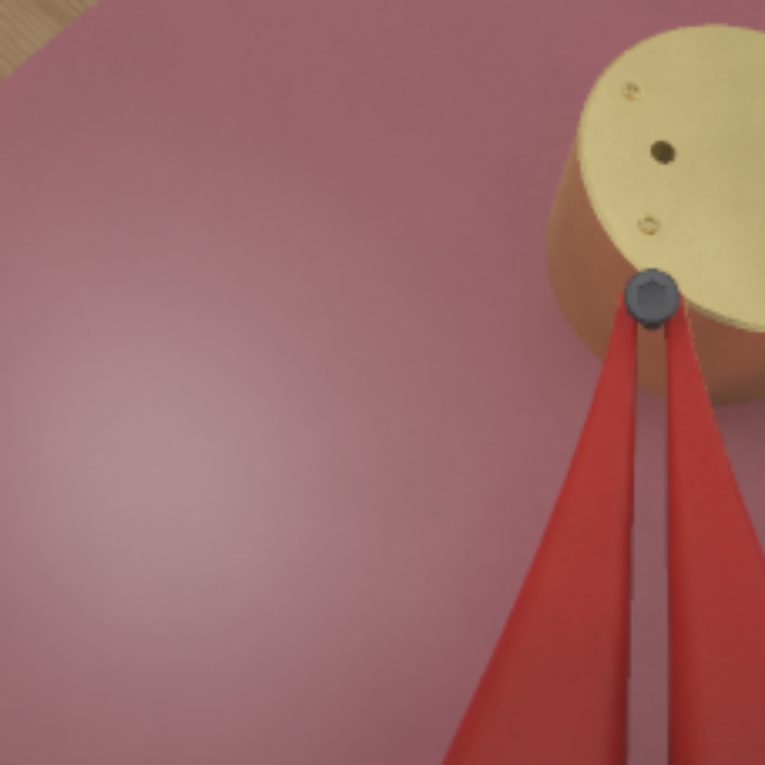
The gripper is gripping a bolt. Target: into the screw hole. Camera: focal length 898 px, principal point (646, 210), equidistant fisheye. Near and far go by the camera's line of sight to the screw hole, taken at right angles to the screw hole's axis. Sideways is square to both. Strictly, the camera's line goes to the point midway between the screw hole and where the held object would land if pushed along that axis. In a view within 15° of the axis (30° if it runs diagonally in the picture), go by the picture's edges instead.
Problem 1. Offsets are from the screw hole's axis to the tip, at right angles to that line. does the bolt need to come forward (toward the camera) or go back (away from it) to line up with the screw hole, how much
back, 35 mm
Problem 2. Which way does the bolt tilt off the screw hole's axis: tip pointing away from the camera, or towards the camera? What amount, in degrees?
24.2° away
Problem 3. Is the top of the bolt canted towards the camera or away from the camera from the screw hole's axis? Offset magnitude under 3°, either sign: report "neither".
towards
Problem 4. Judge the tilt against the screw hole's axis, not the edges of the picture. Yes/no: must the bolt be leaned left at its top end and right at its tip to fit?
no
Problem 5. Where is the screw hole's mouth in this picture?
(663, 152)
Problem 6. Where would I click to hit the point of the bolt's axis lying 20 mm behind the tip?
(651, 306)
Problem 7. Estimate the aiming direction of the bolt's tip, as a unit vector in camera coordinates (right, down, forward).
[0.01, 0.20, 0.98]
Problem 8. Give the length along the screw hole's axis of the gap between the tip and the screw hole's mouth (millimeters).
2
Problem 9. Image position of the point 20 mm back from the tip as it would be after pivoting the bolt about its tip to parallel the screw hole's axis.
(684, 265)
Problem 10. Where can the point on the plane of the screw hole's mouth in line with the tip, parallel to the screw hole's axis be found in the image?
(648, 321)
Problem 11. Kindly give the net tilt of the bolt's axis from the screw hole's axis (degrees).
24.5
